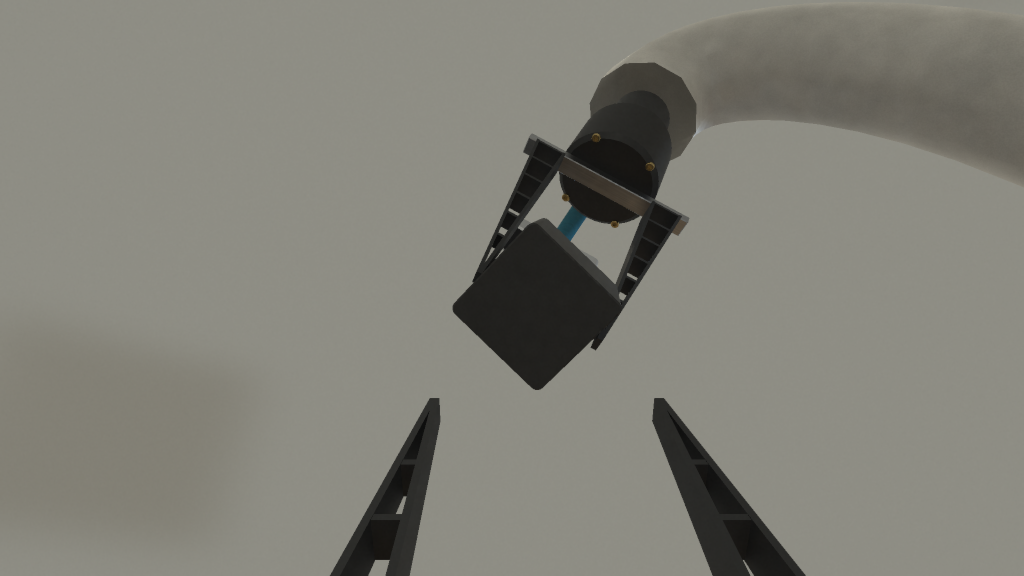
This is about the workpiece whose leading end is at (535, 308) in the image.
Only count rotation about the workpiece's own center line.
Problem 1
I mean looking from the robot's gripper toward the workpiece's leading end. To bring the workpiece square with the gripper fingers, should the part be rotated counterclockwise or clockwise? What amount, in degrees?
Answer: Clockwise, 15°

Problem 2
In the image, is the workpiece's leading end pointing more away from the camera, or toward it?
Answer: Toward

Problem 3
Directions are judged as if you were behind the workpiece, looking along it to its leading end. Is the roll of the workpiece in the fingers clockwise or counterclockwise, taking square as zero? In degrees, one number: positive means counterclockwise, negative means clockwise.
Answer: +15

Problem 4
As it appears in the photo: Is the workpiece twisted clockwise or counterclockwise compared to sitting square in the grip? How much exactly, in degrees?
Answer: Clockwise, 15°

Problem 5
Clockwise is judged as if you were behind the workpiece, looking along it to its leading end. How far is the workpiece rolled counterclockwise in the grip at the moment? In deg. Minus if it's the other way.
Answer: +15
